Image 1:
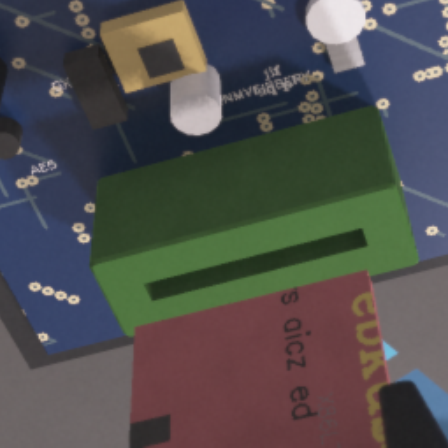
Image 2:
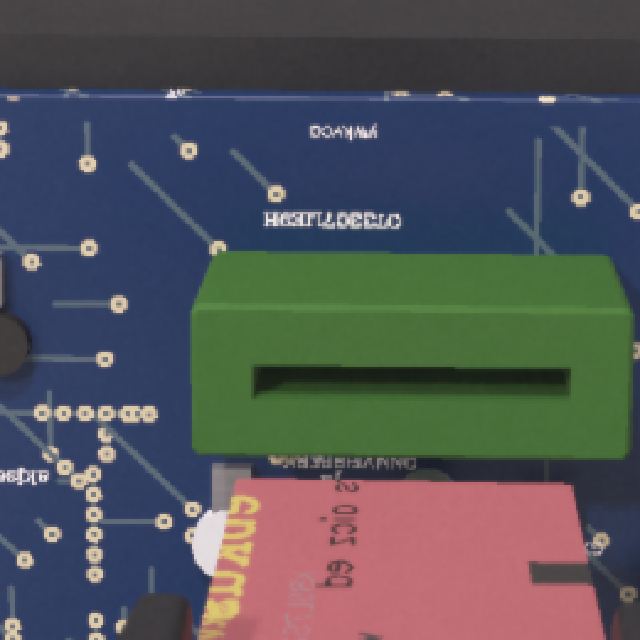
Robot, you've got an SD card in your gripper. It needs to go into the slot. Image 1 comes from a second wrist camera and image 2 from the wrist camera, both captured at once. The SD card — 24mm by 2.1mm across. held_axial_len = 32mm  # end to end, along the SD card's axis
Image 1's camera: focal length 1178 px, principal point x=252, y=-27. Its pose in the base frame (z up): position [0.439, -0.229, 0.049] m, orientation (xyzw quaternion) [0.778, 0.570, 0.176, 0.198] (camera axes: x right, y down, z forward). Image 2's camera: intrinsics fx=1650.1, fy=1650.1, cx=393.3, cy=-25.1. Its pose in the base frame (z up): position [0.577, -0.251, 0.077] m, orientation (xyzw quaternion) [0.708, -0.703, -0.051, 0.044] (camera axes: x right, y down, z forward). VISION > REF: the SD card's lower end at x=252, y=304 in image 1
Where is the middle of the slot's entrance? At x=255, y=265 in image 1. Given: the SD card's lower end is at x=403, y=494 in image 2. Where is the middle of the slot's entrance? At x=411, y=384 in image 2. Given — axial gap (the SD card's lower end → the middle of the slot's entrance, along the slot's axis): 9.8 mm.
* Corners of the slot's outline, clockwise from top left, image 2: x=252, y=365, x=571, y=368, x=570, y=403, x=252, y=399
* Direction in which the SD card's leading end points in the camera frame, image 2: [0.01, -0.13, 0.99]
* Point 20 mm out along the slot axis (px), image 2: x=411, y=499
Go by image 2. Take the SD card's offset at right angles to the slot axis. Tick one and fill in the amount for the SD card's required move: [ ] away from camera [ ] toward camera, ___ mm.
Toward camera, 4.4 mm
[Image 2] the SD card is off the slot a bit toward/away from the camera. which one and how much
away, 4.4 mm
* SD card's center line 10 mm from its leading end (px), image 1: x=257, y=385
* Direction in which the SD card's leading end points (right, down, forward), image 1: [-0.05, -0.51, 0.86]
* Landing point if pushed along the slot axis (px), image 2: x=404, y=438
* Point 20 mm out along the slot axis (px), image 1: x=265, y=418
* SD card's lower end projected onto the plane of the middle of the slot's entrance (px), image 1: x=248, y=235
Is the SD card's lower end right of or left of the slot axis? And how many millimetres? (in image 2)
0.6 mm left
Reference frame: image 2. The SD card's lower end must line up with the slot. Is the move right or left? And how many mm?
0.6 mm right
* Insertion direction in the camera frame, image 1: [-0.05, -0.51, 0.86]
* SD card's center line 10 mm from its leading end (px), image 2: x=402, y=561
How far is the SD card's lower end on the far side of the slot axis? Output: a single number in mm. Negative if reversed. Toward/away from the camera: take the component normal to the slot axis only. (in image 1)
-4.4
